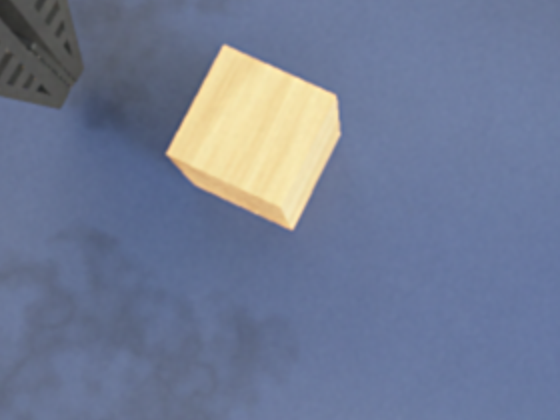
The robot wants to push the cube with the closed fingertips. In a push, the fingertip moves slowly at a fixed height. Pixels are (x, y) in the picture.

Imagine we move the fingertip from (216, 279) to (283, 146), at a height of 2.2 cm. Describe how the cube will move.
It slides, and turns counterclockwise by about 25° (seen from above).
